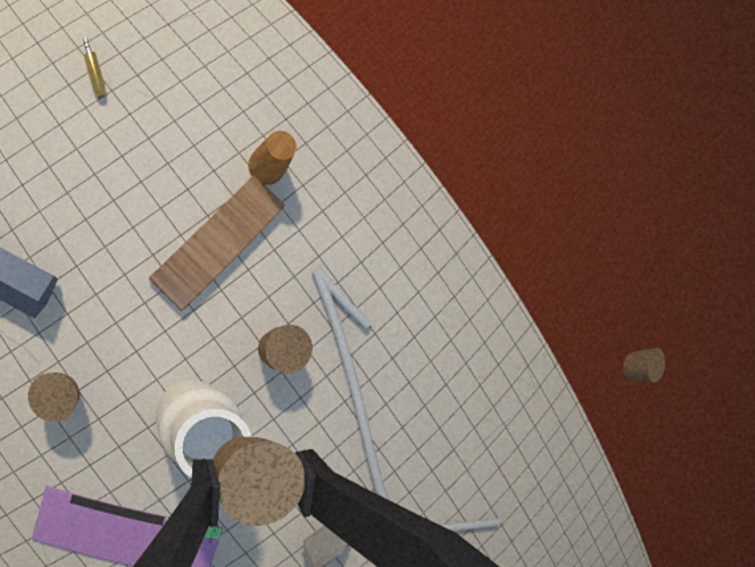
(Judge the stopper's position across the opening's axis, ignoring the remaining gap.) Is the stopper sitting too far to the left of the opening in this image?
No

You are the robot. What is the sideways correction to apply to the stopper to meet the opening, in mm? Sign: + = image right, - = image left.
-5.4 mm

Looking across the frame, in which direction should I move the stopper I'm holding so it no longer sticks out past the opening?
To the left.

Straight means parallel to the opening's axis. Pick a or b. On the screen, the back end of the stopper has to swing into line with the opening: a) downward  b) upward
a

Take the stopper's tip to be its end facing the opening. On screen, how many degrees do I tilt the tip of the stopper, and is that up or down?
2°, up

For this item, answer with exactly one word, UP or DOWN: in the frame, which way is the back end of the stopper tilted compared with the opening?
UP
